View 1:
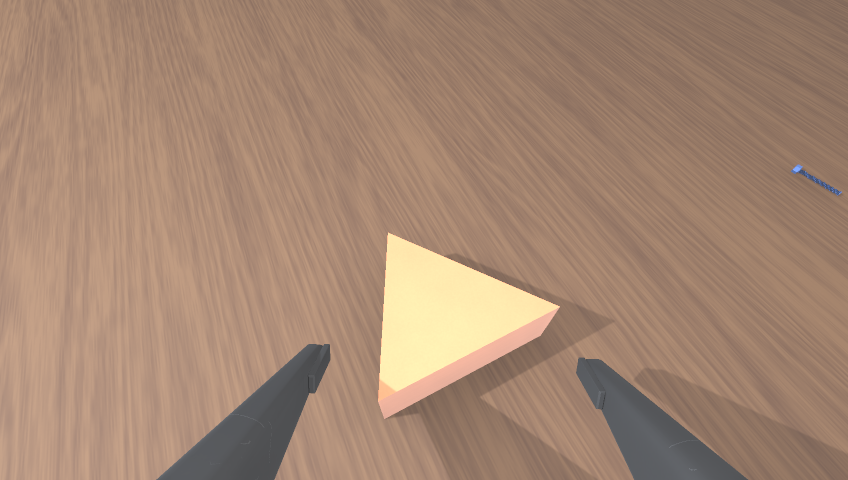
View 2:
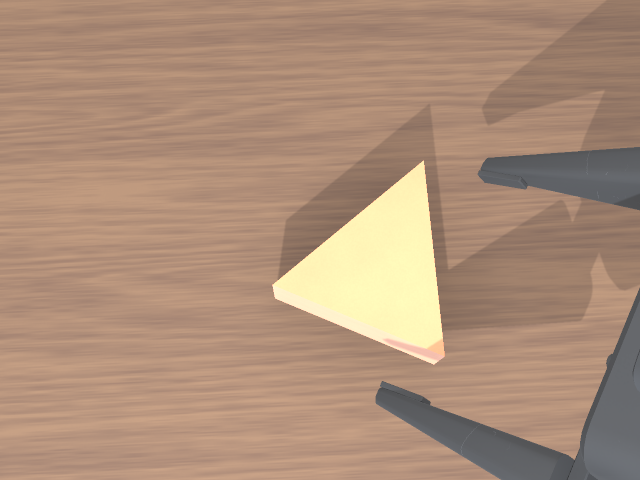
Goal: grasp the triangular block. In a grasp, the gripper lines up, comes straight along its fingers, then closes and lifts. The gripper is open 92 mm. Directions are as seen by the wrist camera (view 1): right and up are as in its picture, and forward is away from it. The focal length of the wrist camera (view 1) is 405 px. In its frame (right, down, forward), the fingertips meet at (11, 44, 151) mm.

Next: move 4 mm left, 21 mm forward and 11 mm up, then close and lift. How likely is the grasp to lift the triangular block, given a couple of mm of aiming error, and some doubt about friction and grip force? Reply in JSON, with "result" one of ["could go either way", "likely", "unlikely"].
{"result": "could go either way"}

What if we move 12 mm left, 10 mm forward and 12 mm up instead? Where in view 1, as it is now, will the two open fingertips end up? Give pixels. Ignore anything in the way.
(306, 315) and (536, 326)

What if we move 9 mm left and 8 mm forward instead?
(311, 346) and (545, 358)

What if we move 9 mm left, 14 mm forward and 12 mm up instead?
(315, 314) and (540, 325)
